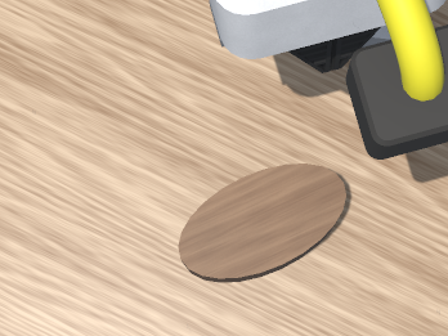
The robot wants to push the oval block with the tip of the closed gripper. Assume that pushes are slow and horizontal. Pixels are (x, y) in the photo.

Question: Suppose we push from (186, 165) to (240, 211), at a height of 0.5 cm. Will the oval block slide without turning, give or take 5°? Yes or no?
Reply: Yes
